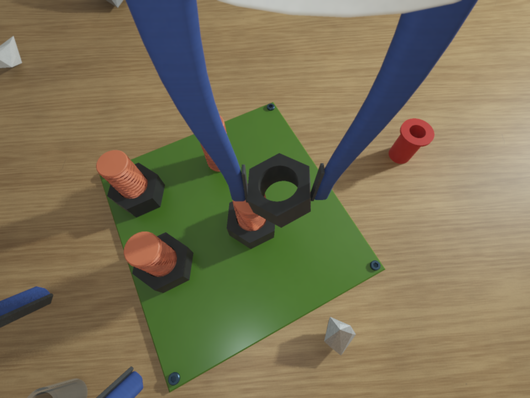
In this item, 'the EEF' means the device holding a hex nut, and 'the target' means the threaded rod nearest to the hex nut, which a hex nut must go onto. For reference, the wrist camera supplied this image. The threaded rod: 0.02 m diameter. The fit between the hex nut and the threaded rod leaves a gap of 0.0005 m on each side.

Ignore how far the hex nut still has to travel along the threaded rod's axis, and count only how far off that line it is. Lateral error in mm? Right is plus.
18.8 mm
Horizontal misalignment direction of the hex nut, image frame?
right
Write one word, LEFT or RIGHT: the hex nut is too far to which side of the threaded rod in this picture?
RIGHT
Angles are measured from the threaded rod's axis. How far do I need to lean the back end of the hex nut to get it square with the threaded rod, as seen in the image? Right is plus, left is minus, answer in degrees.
10°
